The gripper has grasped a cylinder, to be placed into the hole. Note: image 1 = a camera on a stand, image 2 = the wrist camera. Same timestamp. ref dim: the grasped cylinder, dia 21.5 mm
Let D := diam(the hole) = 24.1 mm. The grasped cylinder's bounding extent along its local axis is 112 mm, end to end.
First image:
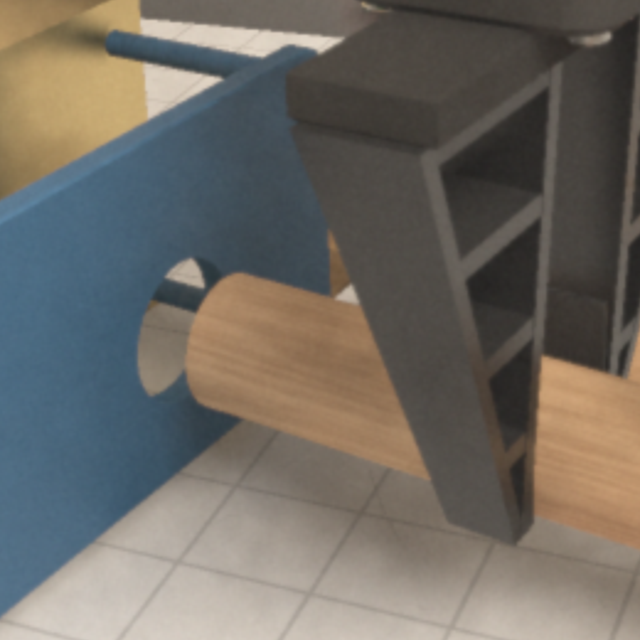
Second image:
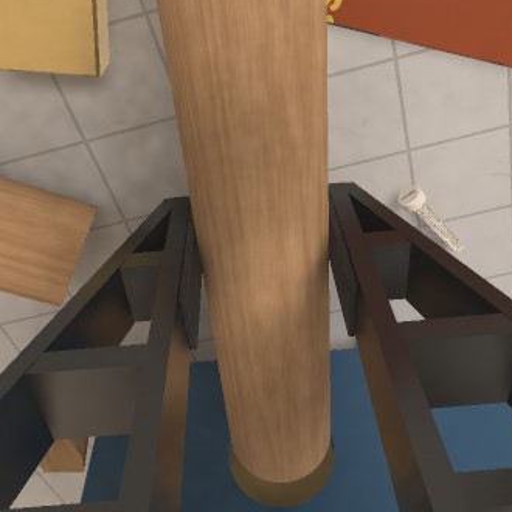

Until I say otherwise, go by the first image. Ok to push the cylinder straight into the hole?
Yes. It's lined up and straight, so guide it straight in.
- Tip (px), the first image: (226, 340)
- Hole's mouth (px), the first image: (184, 330)
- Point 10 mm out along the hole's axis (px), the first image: (235, 346)
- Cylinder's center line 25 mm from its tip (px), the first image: (363, 381)
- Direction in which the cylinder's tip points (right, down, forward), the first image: [-0.81, -0.18, 0.55]
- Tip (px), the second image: (280, 429)
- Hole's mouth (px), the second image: (280, 448)
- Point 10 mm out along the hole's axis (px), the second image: (278, 421)
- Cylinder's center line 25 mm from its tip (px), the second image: (273, 352)
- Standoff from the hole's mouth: 0.86 cm
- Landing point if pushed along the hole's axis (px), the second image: (282, 452)
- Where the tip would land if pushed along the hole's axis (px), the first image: (182, 326)
